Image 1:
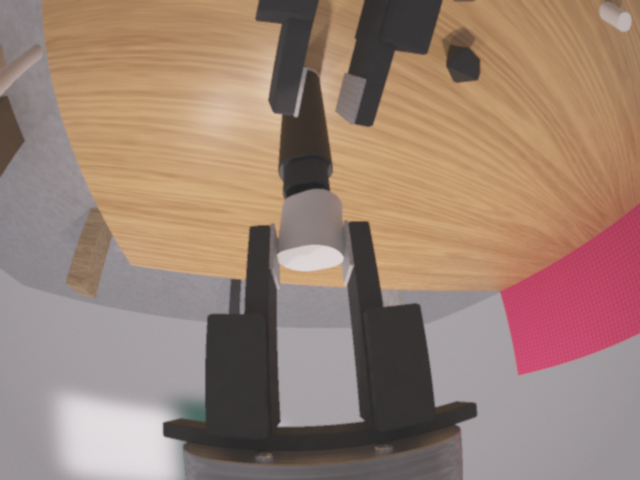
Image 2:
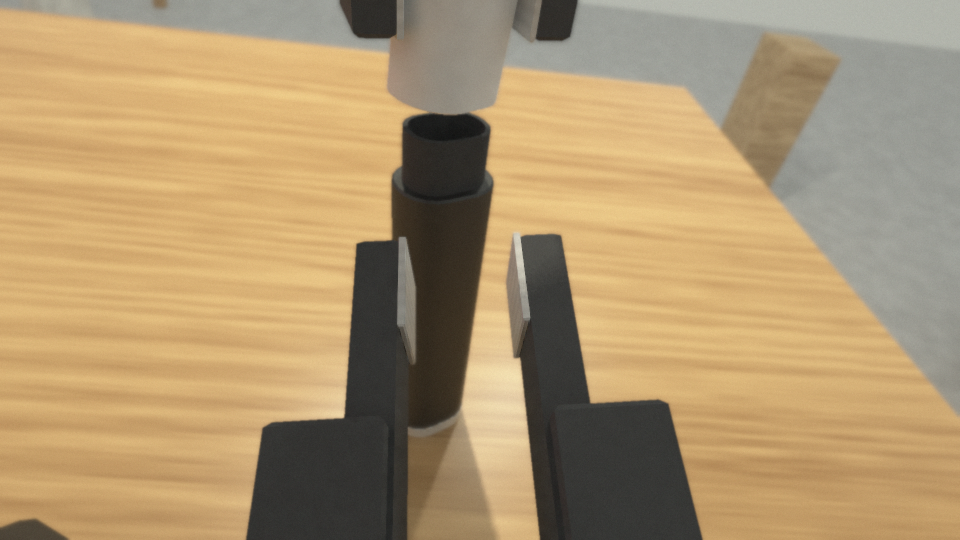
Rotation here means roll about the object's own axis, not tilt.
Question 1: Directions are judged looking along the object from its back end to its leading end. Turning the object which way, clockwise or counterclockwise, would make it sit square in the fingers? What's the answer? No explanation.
clockwise
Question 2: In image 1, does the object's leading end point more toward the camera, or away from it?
away
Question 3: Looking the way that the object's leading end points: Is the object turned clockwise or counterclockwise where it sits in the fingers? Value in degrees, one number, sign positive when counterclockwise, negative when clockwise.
29
